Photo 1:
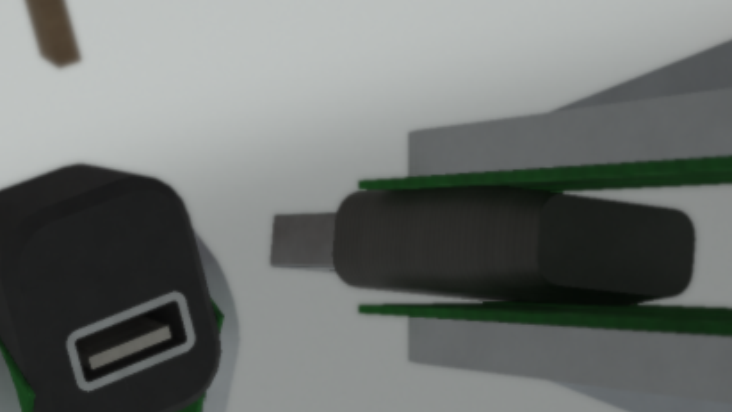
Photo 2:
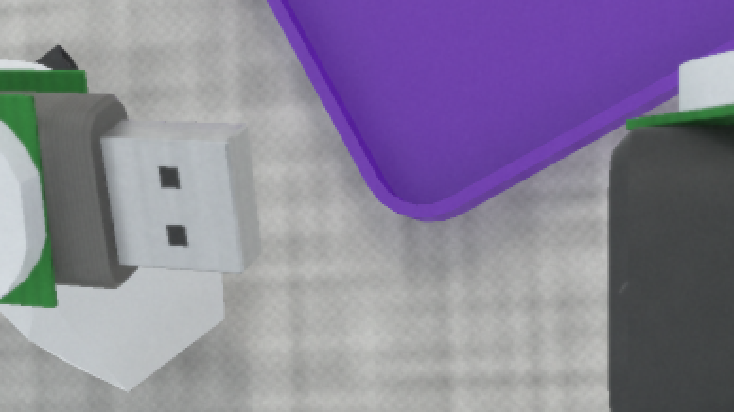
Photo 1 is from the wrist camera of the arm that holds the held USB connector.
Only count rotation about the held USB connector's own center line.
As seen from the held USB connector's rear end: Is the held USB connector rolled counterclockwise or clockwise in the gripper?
Clockwise

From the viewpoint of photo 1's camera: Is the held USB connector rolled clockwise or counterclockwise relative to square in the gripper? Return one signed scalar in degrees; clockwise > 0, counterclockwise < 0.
+6

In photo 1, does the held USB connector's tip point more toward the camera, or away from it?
Away

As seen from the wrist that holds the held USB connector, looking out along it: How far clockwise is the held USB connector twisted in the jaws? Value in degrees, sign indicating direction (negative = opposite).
+6
